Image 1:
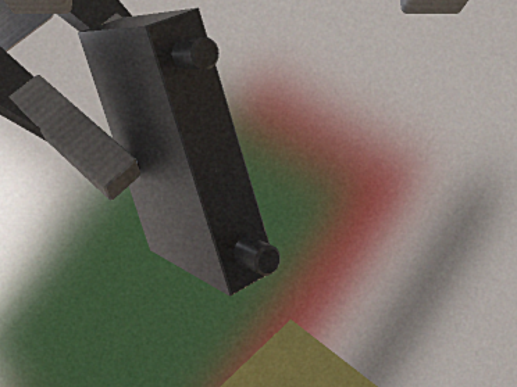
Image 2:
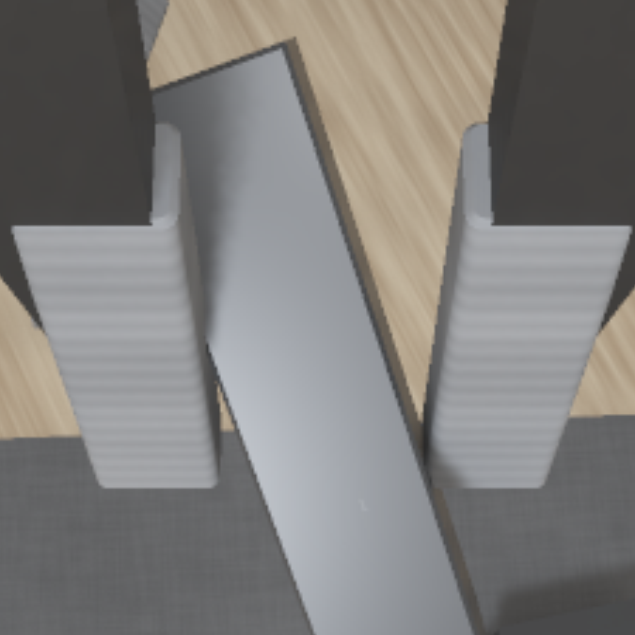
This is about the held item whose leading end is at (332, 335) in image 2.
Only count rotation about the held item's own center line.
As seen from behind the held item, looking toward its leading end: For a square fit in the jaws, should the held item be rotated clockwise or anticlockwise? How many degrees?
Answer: Clockwise, 19 degrees
